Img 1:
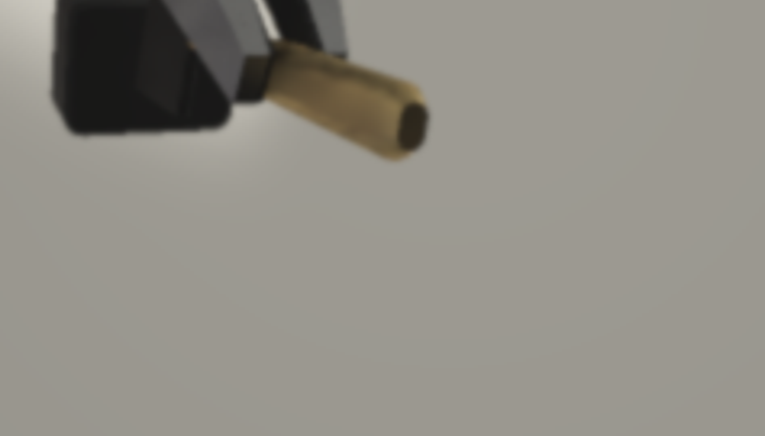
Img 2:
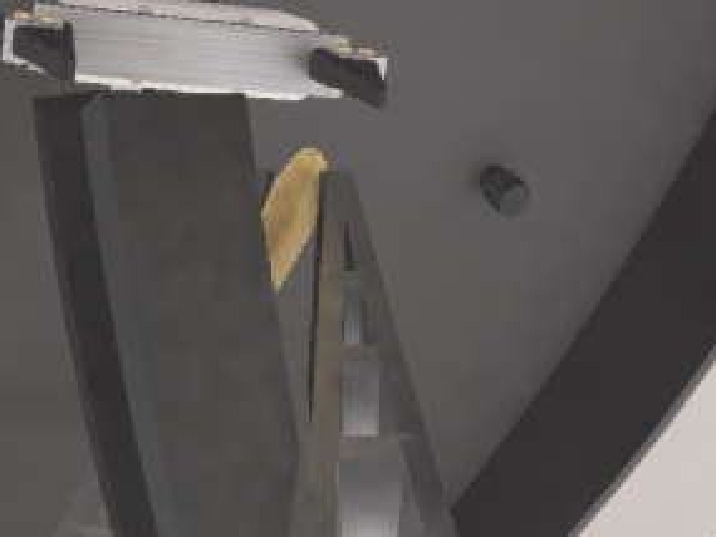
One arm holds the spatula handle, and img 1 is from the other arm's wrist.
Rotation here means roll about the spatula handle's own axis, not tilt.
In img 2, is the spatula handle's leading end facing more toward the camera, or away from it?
away

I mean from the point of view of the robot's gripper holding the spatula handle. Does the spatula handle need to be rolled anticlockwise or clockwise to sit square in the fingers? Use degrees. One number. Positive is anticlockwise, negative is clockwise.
-8
